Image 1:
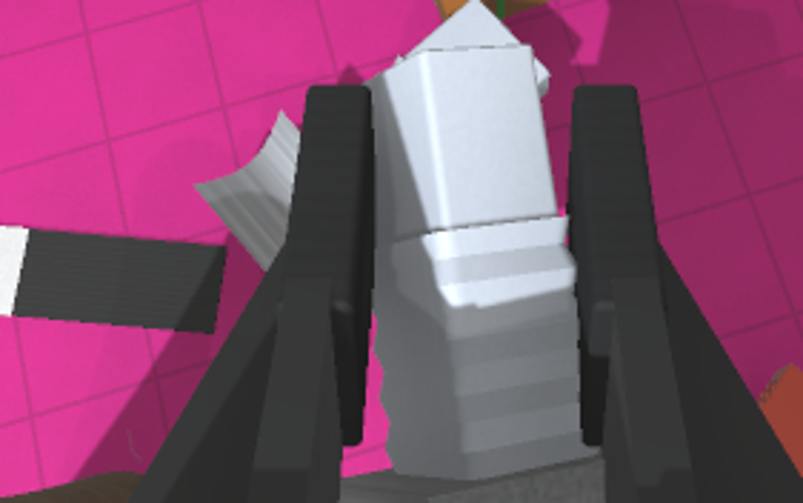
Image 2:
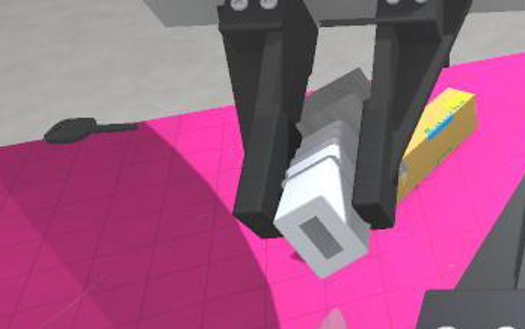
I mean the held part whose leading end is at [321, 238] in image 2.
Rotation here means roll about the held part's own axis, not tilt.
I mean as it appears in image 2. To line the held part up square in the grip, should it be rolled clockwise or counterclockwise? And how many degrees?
25° clockwise

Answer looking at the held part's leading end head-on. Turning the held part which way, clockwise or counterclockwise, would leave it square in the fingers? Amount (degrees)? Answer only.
25° clockwise

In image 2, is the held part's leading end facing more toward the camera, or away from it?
Toward
